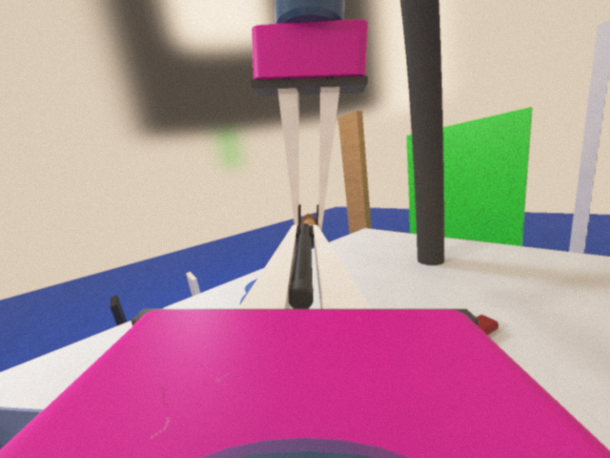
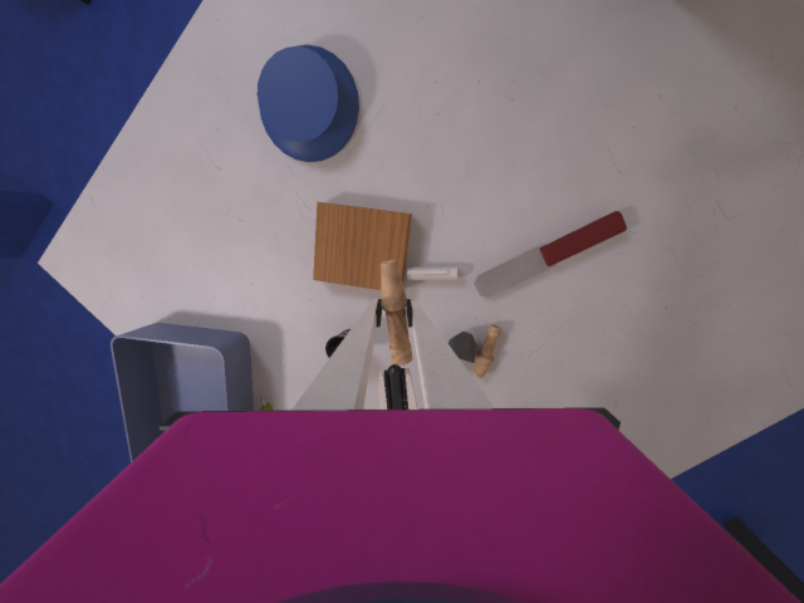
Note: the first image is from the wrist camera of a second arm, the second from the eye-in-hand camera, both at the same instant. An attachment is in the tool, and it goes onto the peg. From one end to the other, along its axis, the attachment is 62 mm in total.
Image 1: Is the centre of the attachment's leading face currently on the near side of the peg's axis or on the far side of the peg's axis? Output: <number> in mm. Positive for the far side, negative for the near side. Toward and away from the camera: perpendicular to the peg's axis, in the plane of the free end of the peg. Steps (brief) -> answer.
Image 1: leading end at [311, 235], peg at [305, 227]
Image 2: leading end at [402, 360], peg at [394, 366]
Let g be the gap along the axis, d the offset away from image 1's camera, and s the offset to the right in image 1
s ≈ 5.0 mm
In image 1 it looks -5.7 mm out along the axis: 0.26 g - 0.96 d + 0.05 s = -5.7
In image 2 it looks 3.3 mm out along the axis: 0.89 g + 0.46 d - 0.01 s = 3.3
Solving: g = 0.5 mm, d = 6.3 mm
=> 6.3

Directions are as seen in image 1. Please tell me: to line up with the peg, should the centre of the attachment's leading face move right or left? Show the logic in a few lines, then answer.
Leading end at [311, 235], peg at [305, 227]
Gap along the axis ≈ 0.5 mm
Pushed straight on, it lands at [311, 235]
Its miss has a component of 6.1 px right
Scale that way ≈ 1.21 px/mm
Offset = 6.1 / 1.21 = 5.0 mm
=> Left

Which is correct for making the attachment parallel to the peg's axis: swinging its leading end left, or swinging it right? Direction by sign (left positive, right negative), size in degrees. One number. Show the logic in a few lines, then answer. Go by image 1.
Leading end at [311, 235]
50 mm back along its center line: [308, 221]
If it were straight, that would be at [310, 220]
The difference has a component of 2.6 px left
At about 0.96 px/mm, that's 2.6 / 0.96 = 2.7 mm
Its back end leans asin(2.7 / 50) = 3° that way, so its leading end points right
=> 3
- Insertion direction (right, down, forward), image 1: [-0.02, 0.27, -0.96]
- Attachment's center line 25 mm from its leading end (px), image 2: [397, 322]
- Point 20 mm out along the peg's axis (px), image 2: [391, 335]
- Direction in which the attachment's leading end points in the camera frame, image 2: [0.12, 0.96, 0.26]
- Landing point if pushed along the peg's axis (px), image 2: [402, 360]
